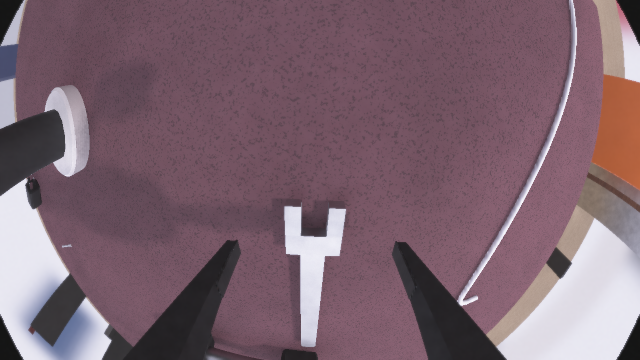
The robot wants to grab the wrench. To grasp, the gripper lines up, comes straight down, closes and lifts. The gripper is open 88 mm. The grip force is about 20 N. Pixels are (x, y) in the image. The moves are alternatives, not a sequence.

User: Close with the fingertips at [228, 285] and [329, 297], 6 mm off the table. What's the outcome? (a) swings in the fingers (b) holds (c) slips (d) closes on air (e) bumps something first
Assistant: b

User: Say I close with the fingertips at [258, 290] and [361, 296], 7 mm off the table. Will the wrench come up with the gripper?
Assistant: Yes.

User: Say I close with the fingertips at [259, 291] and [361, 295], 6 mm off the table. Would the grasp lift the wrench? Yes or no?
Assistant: Yes
